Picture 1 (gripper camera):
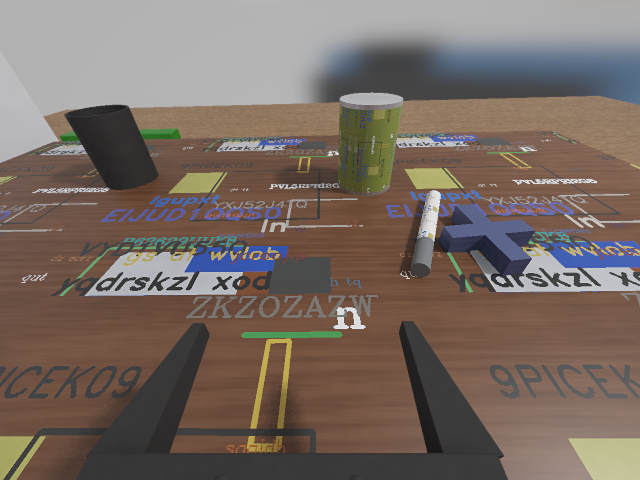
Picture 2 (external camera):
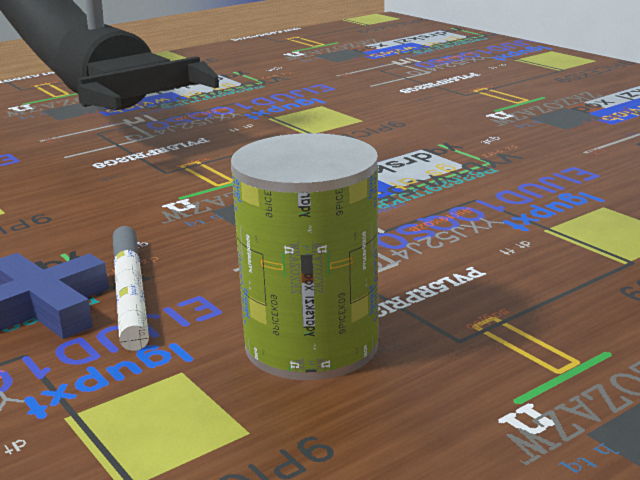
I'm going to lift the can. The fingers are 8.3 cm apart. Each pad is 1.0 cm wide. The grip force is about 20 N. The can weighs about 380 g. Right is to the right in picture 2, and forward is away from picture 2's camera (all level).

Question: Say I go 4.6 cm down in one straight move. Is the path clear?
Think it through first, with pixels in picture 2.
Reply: Path of the gripper's tip: (169, 92) to (175, 147)
Height above the table: 7.3 cm to 2.7 cm
After 3.9 cm, the body of the gripper hits the table at (110, 140).
Answer: No
